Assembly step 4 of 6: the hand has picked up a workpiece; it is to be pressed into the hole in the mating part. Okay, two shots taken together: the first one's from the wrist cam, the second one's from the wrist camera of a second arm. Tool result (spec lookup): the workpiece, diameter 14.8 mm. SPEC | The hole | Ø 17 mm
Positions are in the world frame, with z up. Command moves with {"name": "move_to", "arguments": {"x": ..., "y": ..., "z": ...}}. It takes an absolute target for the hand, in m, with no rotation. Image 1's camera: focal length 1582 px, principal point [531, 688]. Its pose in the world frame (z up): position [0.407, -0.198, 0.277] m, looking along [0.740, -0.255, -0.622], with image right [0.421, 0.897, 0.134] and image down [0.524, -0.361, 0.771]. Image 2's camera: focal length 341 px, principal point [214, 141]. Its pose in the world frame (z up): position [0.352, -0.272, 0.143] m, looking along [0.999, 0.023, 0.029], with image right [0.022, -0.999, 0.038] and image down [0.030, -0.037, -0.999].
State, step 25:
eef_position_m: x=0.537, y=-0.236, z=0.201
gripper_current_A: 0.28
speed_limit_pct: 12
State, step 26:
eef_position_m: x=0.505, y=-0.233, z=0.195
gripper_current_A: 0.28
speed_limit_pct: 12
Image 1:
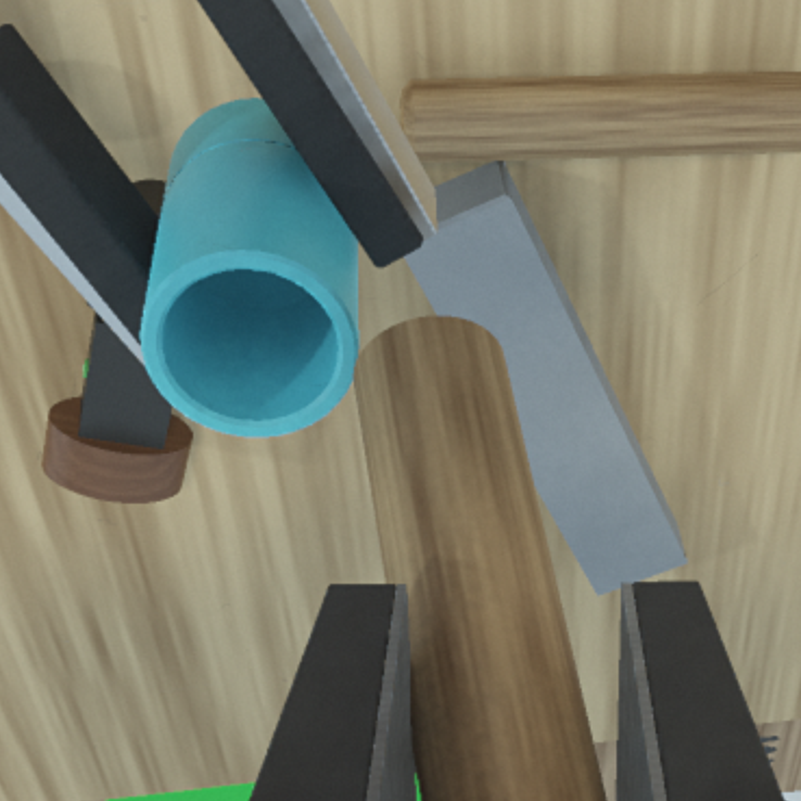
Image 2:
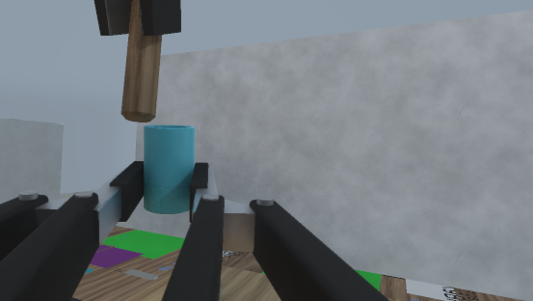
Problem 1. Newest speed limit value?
12%
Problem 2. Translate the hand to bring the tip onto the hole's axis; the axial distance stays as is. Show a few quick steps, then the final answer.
Now at x=0.505, y=-0.233, z=0.195
Move by x=-0.008, y=-0.015, z=-0.001
x: 0.505 - 0.008 = 0.497
y: -0.233 - 0.015 = -0.248
z: 0.195 - 0.001 = 0.194
=> {"name": "move_to", "arguments": {"x": 0.497, "y": -0.248, "z": 0.194}}
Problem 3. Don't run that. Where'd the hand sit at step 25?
x=0.537, y=-0.236, z=0.201
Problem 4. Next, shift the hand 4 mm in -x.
{"name": "move_to", "arguments": {"x": 0.501, "y": -0.233, "z": 0.195}}
